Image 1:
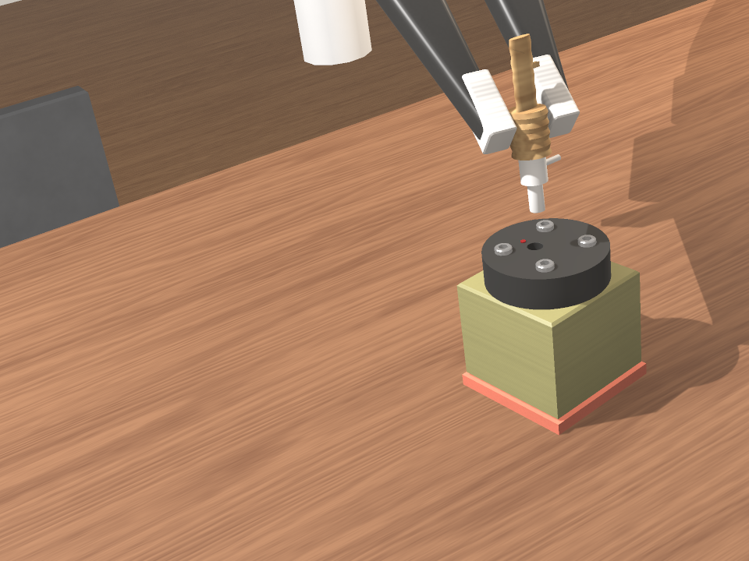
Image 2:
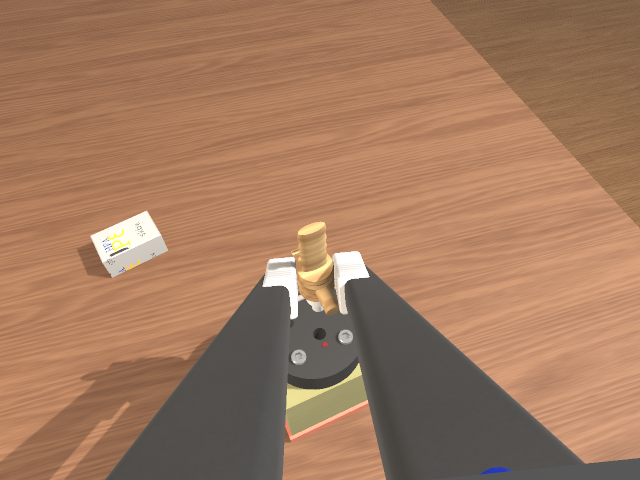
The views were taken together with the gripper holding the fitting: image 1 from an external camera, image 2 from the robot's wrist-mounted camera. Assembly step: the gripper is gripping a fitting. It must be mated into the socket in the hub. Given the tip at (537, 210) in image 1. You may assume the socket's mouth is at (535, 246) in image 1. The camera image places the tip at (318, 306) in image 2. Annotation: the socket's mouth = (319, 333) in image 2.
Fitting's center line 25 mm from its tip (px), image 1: (530, 140)
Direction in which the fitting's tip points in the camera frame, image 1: [0.15, 0.91, 0.38]
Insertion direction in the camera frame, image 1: [0.13, 0.86, 0.49]
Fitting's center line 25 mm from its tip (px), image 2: (315, 279)
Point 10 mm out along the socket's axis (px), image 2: (319, 322)
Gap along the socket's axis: 16.0 mm
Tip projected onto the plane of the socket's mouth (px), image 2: (319, 324)
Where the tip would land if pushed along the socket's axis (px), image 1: (540, 251)

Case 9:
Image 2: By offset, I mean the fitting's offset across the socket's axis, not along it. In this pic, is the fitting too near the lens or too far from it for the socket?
Too far

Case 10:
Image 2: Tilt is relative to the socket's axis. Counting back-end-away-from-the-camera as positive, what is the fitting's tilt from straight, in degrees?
-6.8 degrees

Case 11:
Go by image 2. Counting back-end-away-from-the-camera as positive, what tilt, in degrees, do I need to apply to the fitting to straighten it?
6.8 degrees

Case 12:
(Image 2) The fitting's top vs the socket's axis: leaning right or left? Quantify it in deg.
0.9 degrees left

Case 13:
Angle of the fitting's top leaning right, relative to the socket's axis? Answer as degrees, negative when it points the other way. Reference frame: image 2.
-0.9
